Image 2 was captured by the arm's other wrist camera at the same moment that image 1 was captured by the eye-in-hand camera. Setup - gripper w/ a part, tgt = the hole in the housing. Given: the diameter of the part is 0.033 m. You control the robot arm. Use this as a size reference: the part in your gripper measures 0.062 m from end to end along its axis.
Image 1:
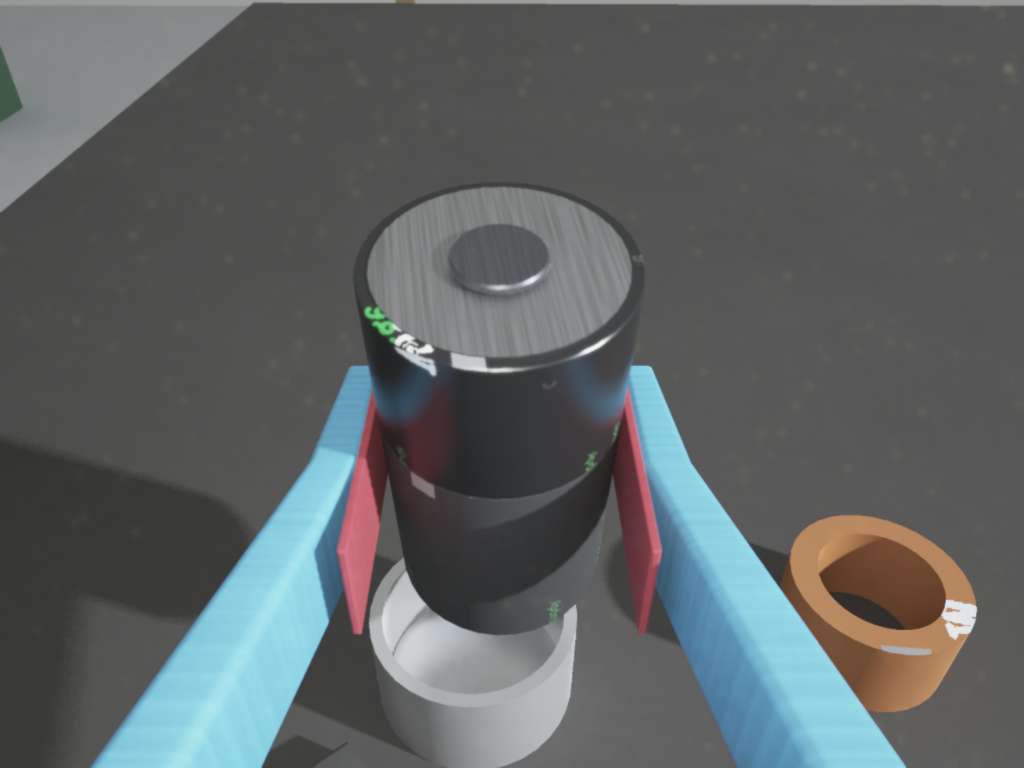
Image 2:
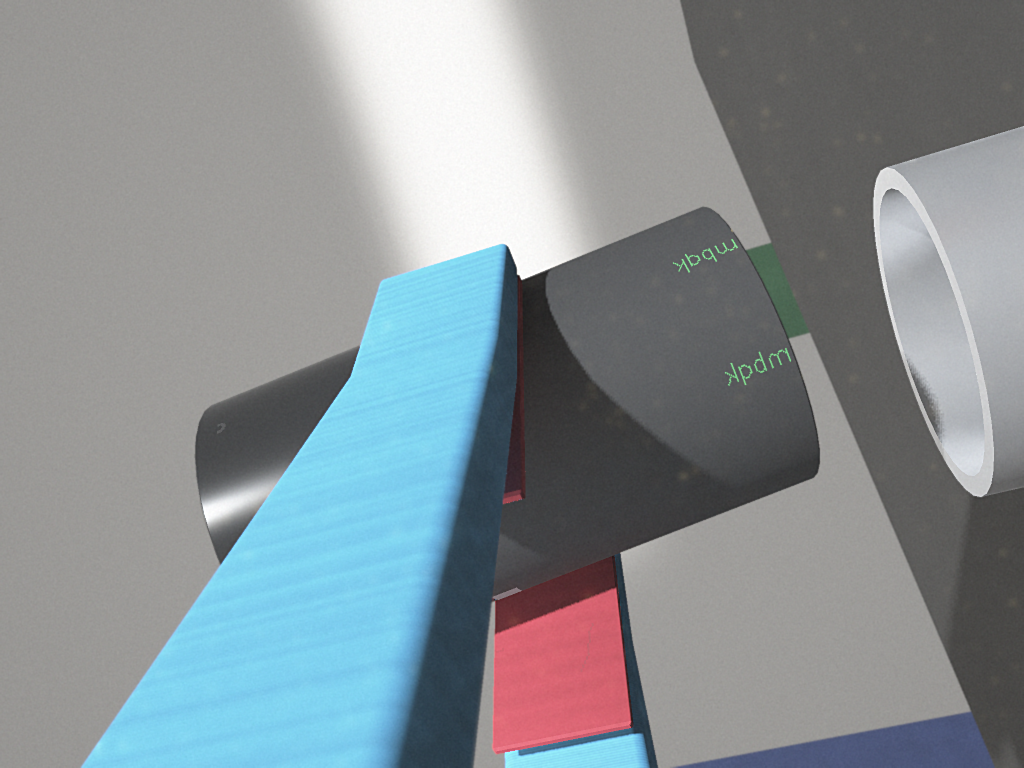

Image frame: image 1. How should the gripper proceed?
Tilt the part's back end 11° further from the camera, pivoting on its tip. Shift the part 5.1 mm to the left. Then guide it straight in.
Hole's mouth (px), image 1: (473, 611)
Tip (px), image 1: (500, 543)
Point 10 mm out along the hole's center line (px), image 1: (472, 576)
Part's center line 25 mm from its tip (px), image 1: (500, 455)
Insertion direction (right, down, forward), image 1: [0.00, 0.79, 0.61]
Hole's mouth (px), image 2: (926, 332)
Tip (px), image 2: (756, 341)
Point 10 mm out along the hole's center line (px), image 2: (837, 355)
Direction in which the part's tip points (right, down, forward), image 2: [0.93, -0.37, -0.05]
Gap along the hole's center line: 18.4 mm
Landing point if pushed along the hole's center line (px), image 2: (923, 296)
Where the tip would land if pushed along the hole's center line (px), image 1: (501, 611)

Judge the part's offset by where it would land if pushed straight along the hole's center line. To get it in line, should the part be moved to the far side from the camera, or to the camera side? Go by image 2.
To the far side from the camera, 3.1 mm.

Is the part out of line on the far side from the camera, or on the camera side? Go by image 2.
On the camera side, 3.1 mm.
